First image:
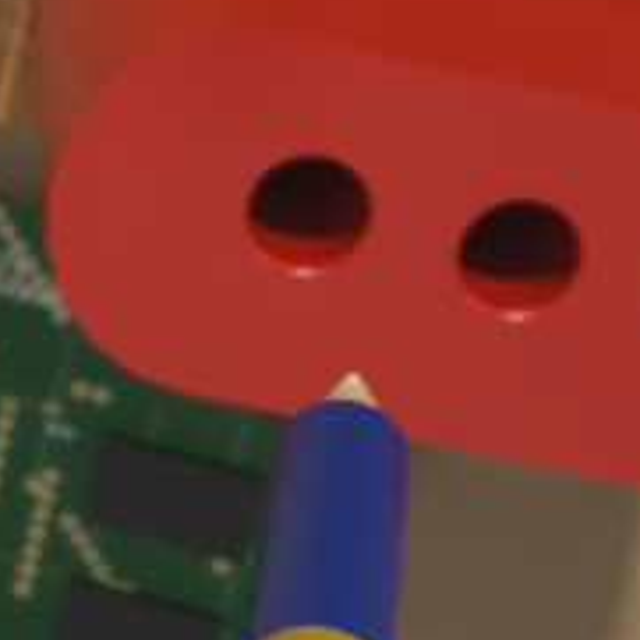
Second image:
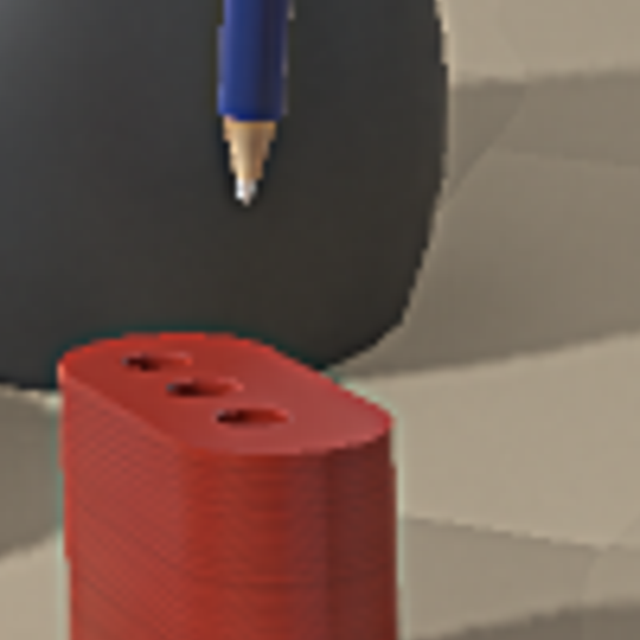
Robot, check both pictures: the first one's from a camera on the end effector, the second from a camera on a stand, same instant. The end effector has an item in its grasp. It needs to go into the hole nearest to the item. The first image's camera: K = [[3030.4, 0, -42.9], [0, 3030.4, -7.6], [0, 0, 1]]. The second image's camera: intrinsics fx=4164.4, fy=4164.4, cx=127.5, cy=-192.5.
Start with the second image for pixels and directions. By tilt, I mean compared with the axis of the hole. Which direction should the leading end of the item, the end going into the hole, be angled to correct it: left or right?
right
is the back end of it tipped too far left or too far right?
right
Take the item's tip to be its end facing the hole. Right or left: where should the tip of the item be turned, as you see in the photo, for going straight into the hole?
right
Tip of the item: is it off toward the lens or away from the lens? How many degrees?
Away from the lens, 8°
